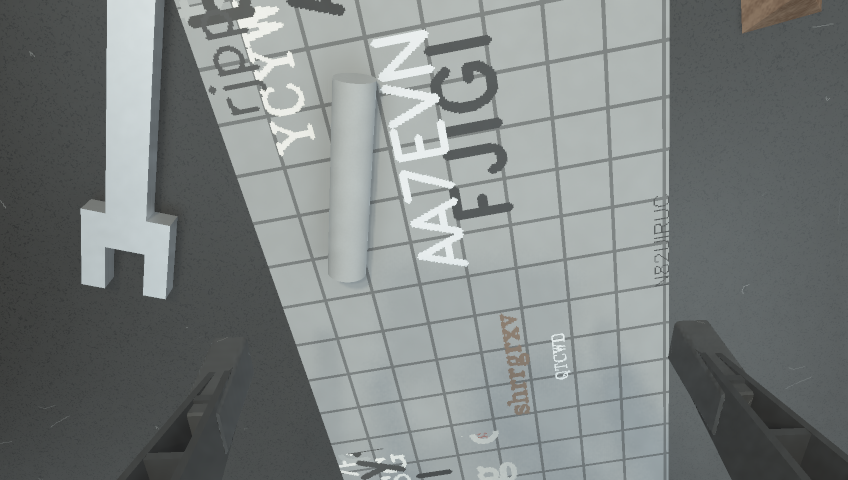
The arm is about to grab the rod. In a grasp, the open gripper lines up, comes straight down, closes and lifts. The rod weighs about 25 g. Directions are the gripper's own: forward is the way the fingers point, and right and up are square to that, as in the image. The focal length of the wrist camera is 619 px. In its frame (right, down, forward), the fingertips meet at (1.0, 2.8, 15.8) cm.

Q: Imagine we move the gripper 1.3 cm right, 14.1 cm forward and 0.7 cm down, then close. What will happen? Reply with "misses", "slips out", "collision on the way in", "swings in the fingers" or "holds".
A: collision on the way in

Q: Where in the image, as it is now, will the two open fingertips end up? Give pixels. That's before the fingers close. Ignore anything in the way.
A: (349, 173) and (581, 165)

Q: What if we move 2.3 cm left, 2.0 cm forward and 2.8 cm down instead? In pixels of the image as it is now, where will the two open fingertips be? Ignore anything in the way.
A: (205, 391) and (557, 377)

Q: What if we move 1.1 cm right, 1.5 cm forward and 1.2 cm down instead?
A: (307, 354) and (681, 340)

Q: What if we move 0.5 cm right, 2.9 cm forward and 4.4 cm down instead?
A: (305, 406) and (630, 393)

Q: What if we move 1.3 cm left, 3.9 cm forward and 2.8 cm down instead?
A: (251, 351) and (574, 339)
